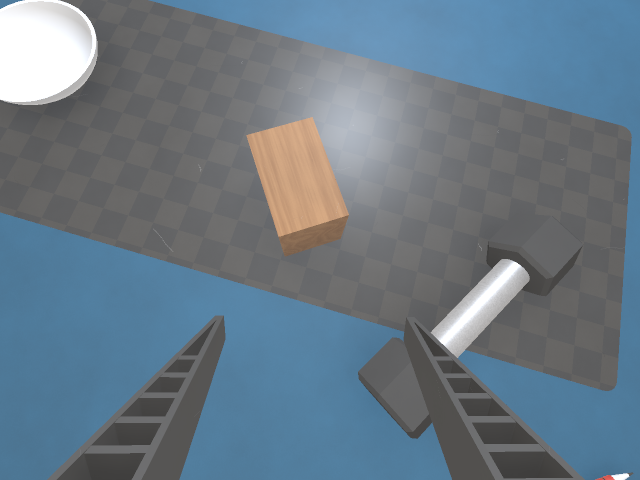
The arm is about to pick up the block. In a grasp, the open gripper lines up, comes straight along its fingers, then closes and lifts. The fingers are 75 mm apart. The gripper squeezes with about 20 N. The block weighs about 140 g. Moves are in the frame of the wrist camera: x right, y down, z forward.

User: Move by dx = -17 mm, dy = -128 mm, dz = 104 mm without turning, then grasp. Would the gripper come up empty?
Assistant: Yes.
